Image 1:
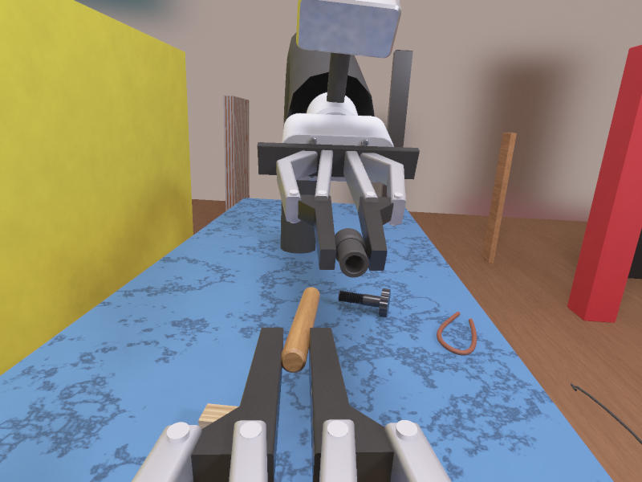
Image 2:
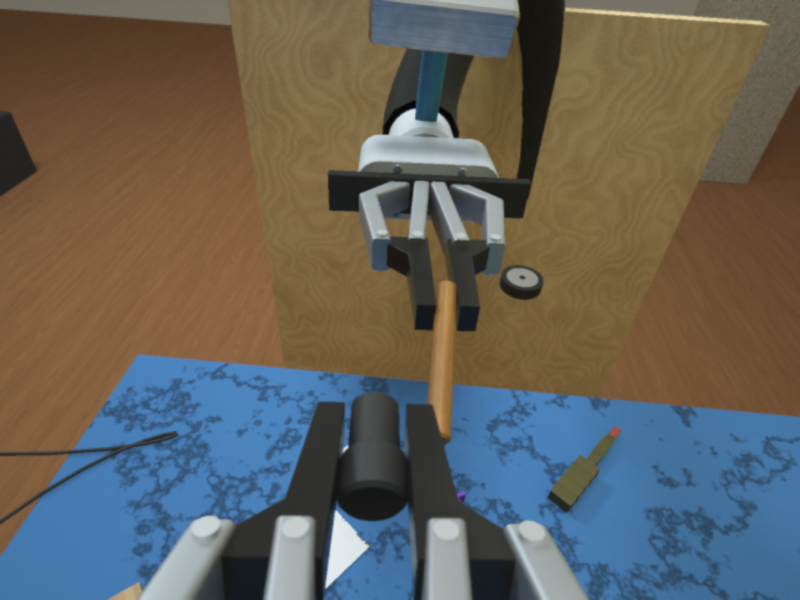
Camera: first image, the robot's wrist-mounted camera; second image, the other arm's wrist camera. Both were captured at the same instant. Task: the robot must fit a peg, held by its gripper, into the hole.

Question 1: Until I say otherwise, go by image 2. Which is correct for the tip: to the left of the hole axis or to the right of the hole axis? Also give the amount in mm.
17.2 mm right
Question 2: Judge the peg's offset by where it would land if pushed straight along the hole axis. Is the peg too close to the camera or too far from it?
Too far
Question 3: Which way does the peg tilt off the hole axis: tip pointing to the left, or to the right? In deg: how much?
7° left
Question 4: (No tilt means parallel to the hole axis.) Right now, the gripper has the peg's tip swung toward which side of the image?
Left
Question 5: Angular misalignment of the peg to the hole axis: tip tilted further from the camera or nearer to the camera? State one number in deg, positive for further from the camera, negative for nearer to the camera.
9
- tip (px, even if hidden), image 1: (311, 294)
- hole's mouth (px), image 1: (354, 264)
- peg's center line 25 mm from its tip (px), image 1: (306, 314)
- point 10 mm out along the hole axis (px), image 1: (357, 274)
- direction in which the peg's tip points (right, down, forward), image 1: [0.05, -0.17, 0.98]
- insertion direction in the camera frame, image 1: [-0.05, -0.34, 0.94]
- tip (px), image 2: (437, 441)
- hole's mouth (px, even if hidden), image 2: (375, 407)
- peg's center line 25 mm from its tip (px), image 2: (441, 371)
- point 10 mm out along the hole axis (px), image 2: (376, 381)
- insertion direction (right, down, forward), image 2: [0.02, 0.60, -0.80]
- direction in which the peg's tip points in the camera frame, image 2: [-0.10, 0.72, -0.69]
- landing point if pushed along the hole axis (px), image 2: (437, 443)
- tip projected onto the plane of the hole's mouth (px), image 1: (311, 294)
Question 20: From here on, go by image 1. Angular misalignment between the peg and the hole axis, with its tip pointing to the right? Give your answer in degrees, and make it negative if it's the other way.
4
